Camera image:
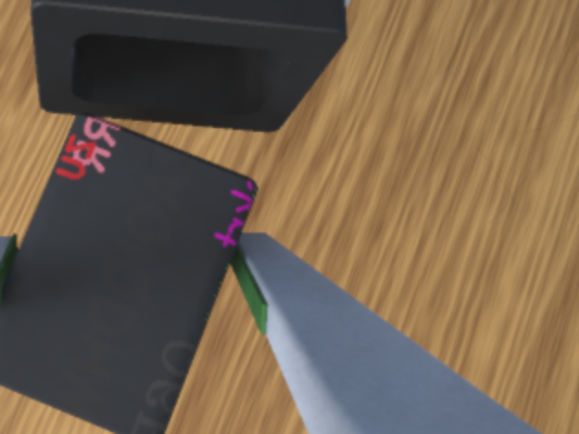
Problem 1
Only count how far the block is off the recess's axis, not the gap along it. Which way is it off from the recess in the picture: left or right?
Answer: Left
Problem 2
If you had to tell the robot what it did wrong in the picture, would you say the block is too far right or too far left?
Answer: I'd say it's too far left.
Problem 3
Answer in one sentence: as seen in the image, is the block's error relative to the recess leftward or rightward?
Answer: Its error is leftward.
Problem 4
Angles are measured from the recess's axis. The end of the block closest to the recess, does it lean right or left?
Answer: It leans right.
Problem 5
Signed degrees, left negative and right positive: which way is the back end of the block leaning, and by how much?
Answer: -19°
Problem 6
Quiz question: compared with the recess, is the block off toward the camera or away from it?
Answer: Away from it
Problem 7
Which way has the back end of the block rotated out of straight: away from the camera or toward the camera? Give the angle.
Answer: Away from the camera, 10°
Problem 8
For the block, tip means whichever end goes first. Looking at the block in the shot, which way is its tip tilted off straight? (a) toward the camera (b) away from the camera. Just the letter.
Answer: a
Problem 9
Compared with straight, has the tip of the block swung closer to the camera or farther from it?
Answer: closer
